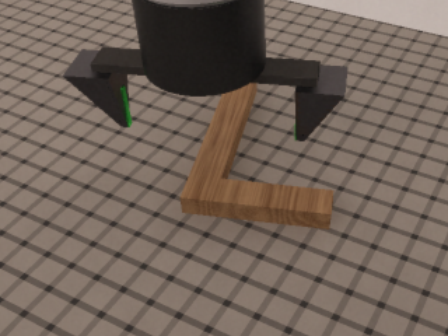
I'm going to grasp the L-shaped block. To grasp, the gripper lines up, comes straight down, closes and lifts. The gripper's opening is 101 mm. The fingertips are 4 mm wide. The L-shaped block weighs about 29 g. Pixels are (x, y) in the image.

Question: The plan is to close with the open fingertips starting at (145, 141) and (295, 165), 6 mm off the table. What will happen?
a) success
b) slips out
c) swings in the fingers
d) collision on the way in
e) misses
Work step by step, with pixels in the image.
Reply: Way in: clear.
The fingers overlap it by 6 mm from their tips.
Width at the pads: 19 mm
Once gripped, the pads press on it about 5° from head-on.
Weight: about 29 g
Center of mass: (239, 157), 14 mm horizontally from the middle of where it's gripped
The pads can hold that.
Answer: a
